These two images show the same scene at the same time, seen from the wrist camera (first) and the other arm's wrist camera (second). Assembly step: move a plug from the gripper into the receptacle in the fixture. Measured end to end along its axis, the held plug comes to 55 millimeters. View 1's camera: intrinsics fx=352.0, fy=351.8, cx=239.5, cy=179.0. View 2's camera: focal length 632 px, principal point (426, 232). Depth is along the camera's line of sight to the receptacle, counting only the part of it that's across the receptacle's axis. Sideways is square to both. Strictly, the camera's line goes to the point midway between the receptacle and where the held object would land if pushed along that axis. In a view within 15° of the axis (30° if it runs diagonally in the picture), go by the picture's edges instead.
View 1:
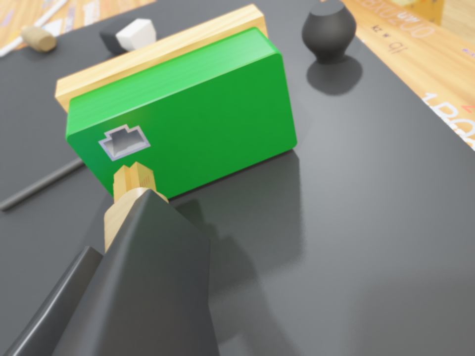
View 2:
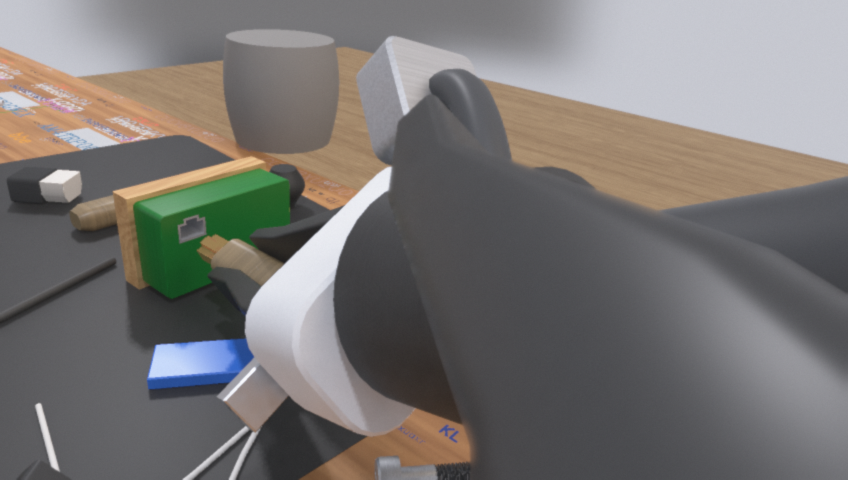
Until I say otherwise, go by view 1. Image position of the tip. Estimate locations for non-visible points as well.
(133, 176)
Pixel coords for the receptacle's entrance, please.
(125, 143)
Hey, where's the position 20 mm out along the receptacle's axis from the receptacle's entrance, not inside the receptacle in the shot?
(129, 182)
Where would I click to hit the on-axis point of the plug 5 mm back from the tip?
(134, 187)
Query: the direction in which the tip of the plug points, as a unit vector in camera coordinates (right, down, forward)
[-0.29, -0.66, 0.69]
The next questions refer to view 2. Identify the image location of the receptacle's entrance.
(192, 230)
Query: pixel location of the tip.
(208, 246)
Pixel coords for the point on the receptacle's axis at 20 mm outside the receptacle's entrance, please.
(217, 243)
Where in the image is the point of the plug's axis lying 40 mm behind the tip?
(263, 277)
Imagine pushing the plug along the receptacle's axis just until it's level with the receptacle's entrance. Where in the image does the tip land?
(192, 237)
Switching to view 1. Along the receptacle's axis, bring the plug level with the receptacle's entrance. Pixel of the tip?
(130, 152)
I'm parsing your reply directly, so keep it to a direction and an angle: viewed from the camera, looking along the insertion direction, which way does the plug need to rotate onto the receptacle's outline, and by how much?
clockwise 26°
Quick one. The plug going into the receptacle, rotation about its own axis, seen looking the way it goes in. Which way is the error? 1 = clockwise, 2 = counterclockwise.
2
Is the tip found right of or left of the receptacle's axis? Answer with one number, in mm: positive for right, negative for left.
1.3
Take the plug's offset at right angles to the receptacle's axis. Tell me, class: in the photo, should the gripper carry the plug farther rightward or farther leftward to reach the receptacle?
It should carry it farther leftward.
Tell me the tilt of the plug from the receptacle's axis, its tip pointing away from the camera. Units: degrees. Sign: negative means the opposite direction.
0
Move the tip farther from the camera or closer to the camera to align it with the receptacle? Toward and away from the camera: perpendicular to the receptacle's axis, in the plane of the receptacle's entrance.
Closer
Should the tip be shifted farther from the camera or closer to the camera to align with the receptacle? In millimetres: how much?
Closer, 3.9 mm
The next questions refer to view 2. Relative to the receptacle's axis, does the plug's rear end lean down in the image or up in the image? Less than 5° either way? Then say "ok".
ok
